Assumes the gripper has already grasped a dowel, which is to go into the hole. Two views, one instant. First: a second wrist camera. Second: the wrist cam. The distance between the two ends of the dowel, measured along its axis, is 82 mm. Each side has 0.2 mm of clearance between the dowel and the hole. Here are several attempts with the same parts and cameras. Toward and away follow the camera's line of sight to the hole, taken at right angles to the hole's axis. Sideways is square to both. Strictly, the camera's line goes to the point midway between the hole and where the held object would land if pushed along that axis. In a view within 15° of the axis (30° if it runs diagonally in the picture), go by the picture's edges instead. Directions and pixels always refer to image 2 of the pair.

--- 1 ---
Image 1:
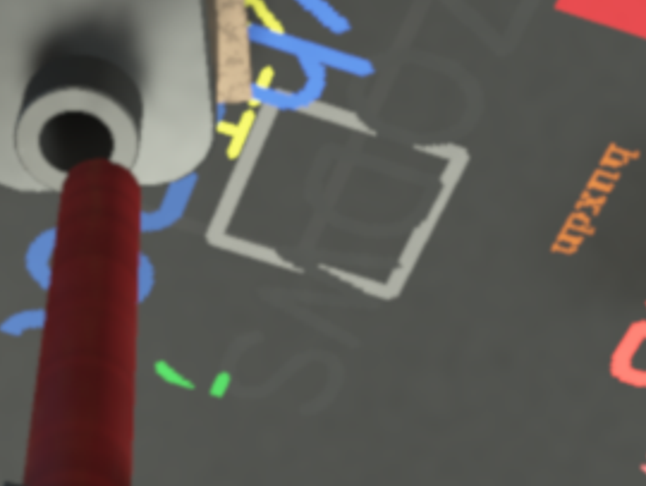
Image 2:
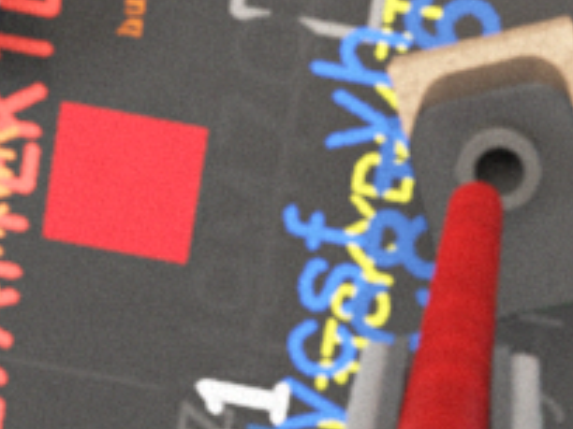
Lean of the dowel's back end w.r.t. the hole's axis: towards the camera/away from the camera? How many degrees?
away, 1°
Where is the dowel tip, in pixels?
(476, 208)
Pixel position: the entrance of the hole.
(499, 171)
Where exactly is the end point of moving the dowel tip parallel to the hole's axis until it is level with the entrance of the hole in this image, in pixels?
(477, 182)

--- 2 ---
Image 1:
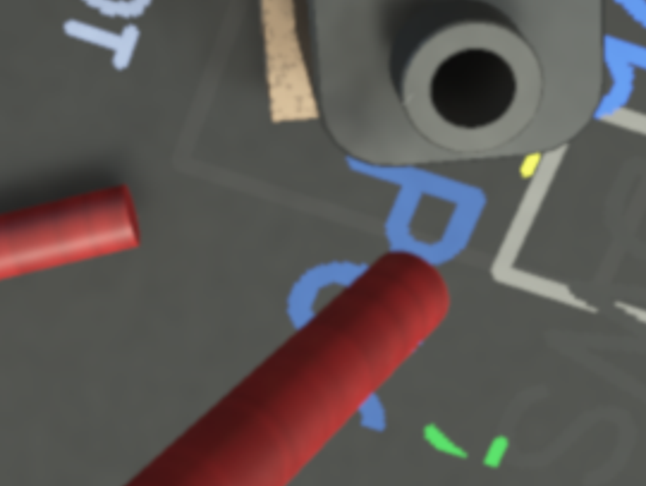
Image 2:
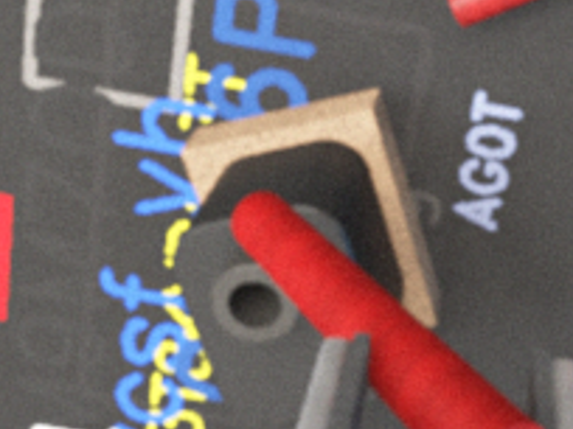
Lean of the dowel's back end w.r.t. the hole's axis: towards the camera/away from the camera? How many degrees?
towards, 22°
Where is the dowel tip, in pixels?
(260, 219)
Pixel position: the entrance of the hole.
(254, 305)
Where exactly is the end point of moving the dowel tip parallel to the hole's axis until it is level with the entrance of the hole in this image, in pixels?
(271, 196)

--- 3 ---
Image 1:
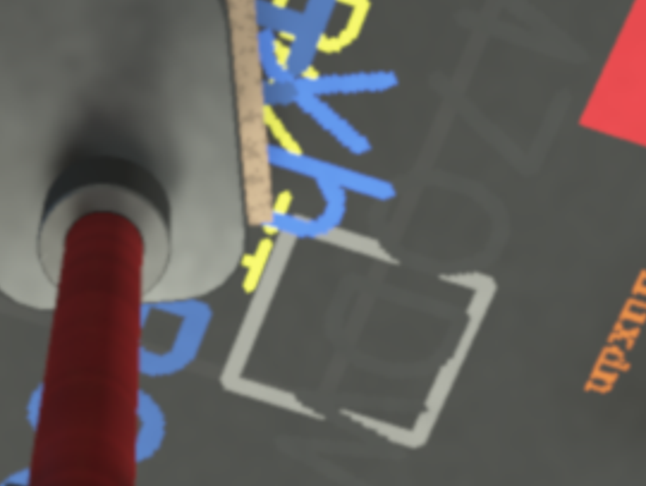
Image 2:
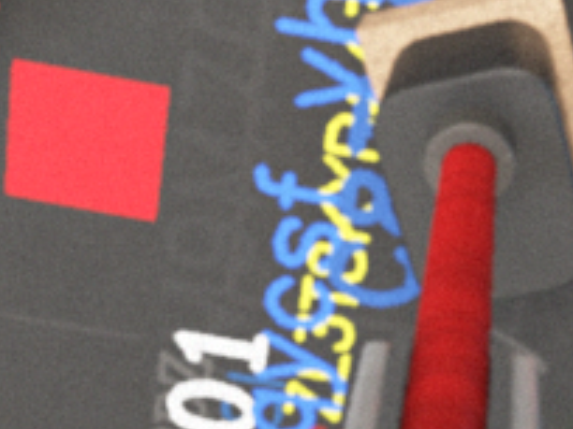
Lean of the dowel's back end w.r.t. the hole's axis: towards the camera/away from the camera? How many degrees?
0°
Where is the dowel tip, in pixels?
(469, 169)
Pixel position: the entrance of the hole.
(469, 167)
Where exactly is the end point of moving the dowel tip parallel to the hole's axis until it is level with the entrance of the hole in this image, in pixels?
(469, 168)

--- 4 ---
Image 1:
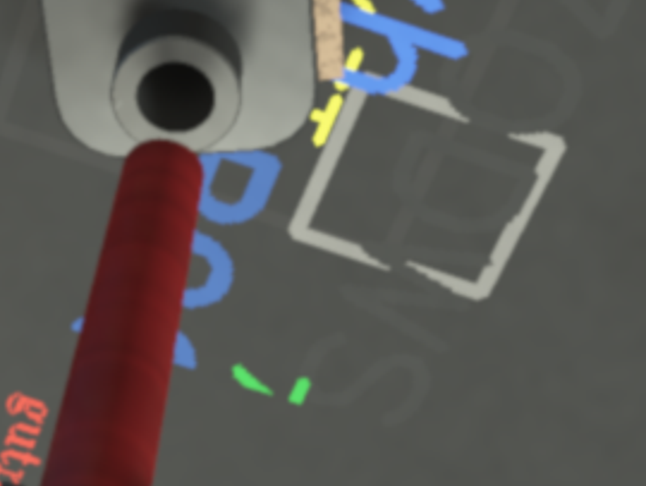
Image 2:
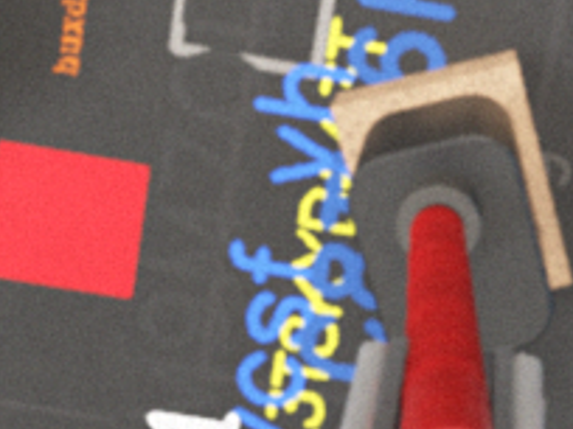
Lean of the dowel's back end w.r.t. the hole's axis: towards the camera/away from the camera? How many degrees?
towards, 7°
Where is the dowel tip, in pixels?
(437, 232)
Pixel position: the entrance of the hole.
(438, 228)
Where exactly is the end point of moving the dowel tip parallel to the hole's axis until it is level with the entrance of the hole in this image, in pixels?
(439, 207)
